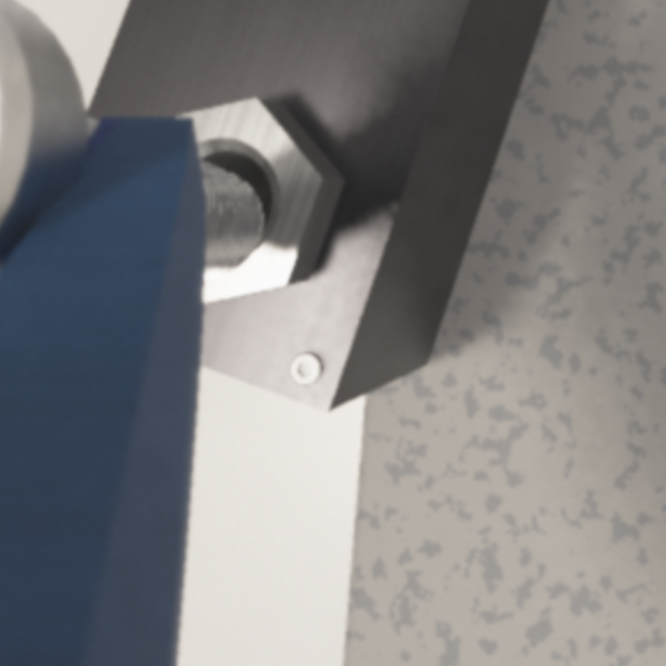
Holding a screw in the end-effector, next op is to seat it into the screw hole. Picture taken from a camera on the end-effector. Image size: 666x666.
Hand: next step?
Swing the screw's rear end 4.6 deg down in the image and 5.8 deg farther from the camera, pivoting on its tip. Shift the screw 3.4 mm up in the image and 6.2 mm farther from the camera. Then push it straight in.
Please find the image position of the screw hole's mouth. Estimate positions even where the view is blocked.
(218, 201)
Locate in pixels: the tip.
(211, 224)
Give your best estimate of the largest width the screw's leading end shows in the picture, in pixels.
104
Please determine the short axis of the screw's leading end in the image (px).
95
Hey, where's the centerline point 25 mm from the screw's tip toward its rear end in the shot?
(154, 211)
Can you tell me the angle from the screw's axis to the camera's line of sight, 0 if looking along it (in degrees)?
16.8
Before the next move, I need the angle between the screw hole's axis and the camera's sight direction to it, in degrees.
21.9
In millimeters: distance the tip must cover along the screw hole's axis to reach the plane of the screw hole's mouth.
18.0 mm
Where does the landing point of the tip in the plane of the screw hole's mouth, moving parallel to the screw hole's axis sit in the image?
(256, 223)
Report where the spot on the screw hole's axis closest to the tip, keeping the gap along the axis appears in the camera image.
(171, 201)
